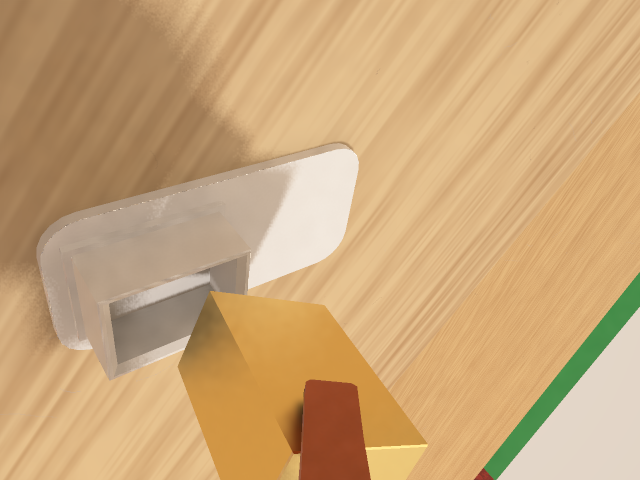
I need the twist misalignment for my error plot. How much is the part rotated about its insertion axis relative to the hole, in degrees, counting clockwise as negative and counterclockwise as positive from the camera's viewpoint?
-24°

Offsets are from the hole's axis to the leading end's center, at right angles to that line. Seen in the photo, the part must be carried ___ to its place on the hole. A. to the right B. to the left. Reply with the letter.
B

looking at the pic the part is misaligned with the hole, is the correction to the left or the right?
to the left

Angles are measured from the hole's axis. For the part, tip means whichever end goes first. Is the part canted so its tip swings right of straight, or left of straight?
Right

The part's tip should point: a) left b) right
a

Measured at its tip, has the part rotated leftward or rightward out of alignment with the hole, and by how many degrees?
Rightward, 6°

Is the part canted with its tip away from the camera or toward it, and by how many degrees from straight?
Tip away from the camera, 13°

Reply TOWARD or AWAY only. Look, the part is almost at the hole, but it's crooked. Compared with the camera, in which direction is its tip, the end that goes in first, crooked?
AWAY

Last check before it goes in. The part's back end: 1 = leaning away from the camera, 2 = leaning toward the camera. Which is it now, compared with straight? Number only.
2

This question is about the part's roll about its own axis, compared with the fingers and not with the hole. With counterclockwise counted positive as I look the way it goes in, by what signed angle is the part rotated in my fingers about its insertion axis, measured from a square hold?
-19°

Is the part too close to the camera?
No.

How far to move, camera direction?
5.2 mm toward the camera.

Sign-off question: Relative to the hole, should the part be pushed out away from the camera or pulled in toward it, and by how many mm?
In toward the camera, 5.2 mm
